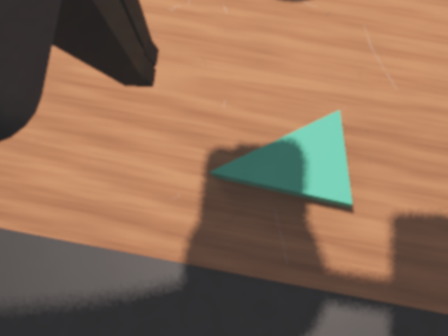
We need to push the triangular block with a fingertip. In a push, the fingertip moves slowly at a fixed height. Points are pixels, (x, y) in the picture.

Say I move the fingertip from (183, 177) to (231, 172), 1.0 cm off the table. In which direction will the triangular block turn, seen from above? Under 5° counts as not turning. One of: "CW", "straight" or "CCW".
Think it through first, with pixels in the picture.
In the picture, it goes mostly right.
The center of mass is at (301, 164).
The push's line passes through the center of mass.
Pushing right, through the center of mass, slides it with almost no turn.
Answer: straight
